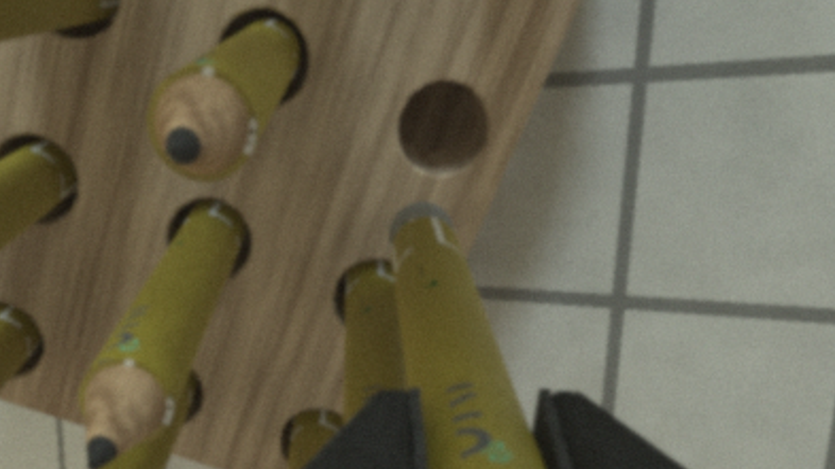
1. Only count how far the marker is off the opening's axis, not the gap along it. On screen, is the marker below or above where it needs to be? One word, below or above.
below
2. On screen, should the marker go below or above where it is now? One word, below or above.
above
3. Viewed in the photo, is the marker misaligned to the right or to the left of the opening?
Left
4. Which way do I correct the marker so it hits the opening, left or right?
right
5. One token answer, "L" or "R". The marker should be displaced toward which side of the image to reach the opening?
R
